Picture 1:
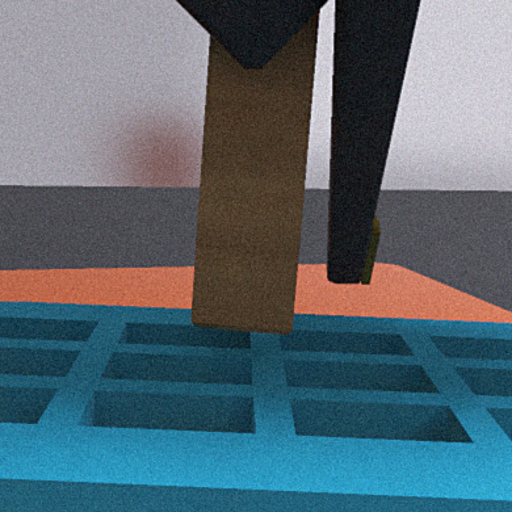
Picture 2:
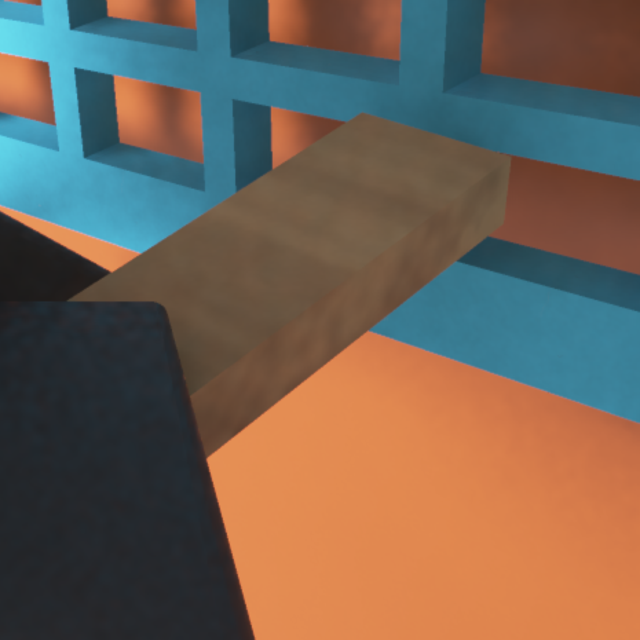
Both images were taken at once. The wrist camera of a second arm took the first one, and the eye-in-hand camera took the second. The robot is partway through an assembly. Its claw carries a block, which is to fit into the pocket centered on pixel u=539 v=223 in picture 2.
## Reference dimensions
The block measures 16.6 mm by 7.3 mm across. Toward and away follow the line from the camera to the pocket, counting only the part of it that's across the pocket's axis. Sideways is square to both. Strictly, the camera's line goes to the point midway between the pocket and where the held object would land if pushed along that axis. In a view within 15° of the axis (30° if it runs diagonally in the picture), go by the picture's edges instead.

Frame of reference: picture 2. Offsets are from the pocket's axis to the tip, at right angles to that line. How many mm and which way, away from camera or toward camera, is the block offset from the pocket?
3.3 mm away from the camera.
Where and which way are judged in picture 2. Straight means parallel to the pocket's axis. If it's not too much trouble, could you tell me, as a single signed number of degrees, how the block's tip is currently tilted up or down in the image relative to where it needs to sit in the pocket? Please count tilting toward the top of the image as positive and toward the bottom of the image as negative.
+3°
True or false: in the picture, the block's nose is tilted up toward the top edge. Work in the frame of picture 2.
True
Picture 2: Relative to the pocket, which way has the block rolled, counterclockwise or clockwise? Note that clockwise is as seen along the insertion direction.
clockwise
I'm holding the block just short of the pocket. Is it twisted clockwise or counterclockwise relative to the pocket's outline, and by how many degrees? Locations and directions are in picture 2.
Clockwise, 5 degrees.
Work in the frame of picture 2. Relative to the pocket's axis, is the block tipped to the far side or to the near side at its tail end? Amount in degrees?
5° to the far side
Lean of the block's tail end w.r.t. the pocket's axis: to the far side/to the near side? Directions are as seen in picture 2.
far side
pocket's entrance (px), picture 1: (186, 335)
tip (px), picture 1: (242, 328)
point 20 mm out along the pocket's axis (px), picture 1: (189, 220)
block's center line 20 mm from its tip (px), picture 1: (251, 207)
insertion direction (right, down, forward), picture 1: [-0.04, 0.97, 0.25]
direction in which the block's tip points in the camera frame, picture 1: [-0.07, 0.98, 0.16]
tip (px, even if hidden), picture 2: (436, 162)
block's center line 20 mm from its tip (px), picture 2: (310, 251)
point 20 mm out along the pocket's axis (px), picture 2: (426, 303)
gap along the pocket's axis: 0.32 cm
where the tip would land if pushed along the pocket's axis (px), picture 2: (453, 152)
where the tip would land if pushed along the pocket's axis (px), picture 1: (241, 346)
